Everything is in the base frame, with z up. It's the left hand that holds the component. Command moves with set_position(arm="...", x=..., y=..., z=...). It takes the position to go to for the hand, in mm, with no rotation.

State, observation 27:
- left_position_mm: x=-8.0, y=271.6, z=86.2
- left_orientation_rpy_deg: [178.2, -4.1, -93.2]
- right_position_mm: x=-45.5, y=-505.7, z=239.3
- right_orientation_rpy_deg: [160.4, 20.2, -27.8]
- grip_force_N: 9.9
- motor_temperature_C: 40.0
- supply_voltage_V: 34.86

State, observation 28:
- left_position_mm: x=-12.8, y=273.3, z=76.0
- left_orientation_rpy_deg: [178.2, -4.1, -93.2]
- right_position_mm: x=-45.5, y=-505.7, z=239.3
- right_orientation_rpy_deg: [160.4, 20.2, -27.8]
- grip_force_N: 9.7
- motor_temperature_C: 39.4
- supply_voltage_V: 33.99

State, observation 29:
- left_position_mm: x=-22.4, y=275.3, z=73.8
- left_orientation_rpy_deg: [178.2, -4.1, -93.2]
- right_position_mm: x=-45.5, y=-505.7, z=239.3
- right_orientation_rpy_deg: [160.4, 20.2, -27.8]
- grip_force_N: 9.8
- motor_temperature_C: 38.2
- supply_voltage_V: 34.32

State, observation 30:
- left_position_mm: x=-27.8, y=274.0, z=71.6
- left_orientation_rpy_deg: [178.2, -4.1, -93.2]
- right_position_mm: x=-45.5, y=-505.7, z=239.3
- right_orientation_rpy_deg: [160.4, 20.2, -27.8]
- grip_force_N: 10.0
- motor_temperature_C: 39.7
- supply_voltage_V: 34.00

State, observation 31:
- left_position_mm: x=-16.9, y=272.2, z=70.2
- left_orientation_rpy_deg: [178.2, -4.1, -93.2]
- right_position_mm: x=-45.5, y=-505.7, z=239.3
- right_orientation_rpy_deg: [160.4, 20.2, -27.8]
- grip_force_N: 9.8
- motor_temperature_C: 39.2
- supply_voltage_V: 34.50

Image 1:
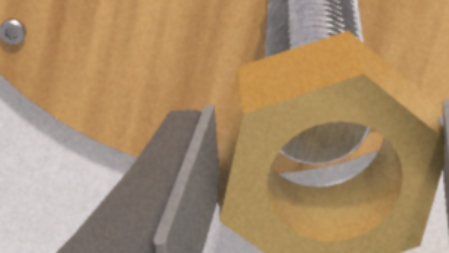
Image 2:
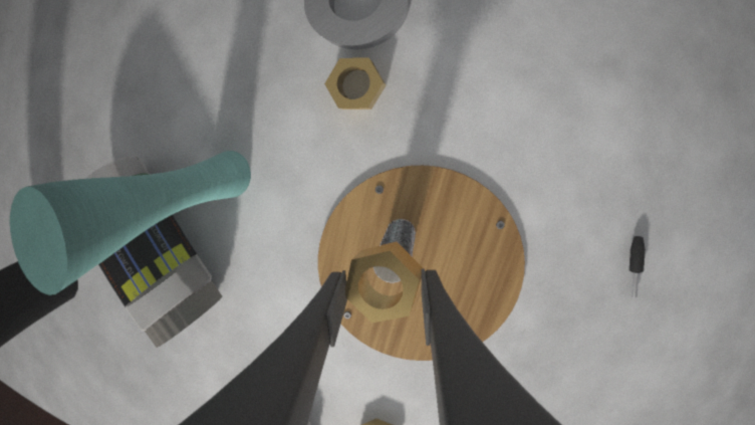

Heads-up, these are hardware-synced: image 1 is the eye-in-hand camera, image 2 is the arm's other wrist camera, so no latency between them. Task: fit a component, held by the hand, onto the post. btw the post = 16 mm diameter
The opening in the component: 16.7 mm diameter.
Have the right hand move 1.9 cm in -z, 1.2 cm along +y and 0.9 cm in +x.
set_position(arm="right", x=-36.5, y=-493.7, z=220.3)
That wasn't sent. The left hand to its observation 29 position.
set_position(arm="left", x=-22.4, y=275.3, z=73.8)
